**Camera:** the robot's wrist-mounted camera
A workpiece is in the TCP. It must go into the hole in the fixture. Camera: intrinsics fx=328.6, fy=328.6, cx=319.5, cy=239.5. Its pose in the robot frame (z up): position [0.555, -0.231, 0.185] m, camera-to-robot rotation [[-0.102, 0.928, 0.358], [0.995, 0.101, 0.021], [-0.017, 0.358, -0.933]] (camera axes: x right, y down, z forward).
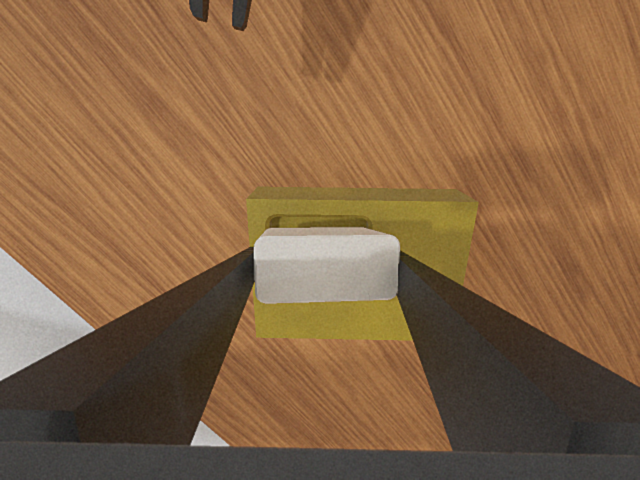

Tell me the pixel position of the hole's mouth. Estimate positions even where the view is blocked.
[318, 240]

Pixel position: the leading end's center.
[317, 251]

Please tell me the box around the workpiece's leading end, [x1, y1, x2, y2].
[264, 228, 367, 275]

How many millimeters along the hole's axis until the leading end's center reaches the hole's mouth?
15.0 mm

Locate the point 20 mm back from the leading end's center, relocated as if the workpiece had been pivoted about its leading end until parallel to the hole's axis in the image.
[315, 271]

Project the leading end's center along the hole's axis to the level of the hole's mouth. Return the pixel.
[317, 240]

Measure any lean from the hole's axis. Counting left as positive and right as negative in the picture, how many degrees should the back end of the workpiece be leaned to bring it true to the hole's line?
5.8°

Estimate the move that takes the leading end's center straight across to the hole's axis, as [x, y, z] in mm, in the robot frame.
[0.0, 0.4, 0.0]

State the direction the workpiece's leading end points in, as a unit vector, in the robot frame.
[0.27, -0.09, -0.96]

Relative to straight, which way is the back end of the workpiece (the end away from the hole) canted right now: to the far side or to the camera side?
Camera side
